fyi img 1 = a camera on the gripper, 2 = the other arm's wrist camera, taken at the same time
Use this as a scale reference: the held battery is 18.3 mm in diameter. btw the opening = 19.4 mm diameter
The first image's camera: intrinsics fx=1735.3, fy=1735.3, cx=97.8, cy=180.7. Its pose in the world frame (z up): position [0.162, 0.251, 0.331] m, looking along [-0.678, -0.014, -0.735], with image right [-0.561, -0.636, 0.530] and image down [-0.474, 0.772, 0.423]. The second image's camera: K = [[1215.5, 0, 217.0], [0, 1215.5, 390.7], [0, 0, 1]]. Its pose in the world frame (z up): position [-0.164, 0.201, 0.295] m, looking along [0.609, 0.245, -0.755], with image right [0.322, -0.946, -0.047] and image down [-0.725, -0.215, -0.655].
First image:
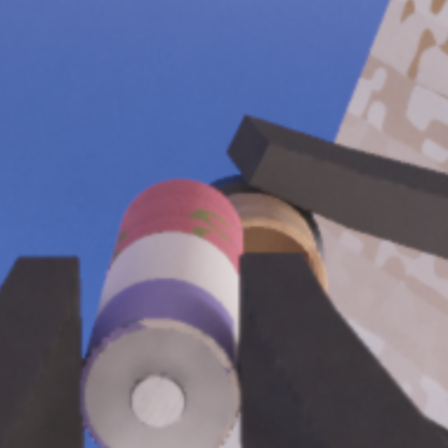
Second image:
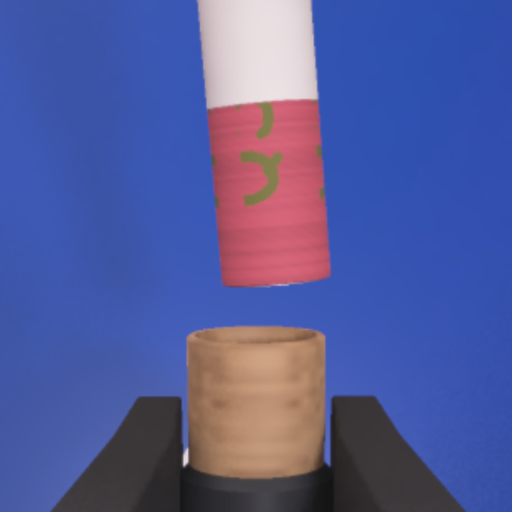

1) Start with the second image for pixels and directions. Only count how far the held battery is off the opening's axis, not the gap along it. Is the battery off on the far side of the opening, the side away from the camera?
Yes

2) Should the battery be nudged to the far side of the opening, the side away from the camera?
No

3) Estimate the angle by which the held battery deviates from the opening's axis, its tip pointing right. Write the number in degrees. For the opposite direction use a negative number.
4.4

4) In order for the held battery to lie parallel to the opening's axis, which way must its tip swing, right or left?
left

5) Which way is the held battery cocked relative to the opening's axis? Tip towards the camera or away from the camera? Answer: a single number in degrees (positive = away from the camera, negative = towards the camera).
-1.1

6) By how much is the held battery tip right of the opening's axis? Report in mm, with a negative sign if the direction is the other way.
3.4

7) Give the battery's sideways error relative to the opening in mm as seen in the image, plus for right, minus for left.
+3.4 mm

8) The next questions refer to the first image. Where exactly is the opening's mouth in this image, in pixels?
[255, 288]

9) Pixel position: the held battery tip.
[181, 238]

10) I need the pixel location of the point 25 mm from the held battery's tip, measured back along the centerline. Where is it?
[173, 289]

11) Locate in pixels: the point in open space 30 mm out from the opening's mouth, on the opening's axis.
[268, 342]

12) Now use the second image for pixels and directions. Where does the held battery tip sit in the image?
[276, 281]

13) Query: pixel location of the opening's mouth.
[255, 334]

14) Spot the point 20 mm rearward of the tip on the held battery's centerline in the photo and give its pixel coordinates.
[266, 161]

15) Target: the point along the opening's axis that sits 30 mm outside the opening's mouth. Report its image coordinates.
[255, 140]

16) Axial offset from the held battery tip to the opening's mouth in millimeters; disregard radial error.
7.0 mm

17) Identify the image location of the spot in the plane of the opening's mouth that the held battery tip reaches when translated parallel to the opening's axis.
[276, 322]

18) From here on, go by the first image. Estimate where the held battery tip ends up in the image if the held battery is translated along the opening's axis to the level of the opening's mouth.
[180, 228]
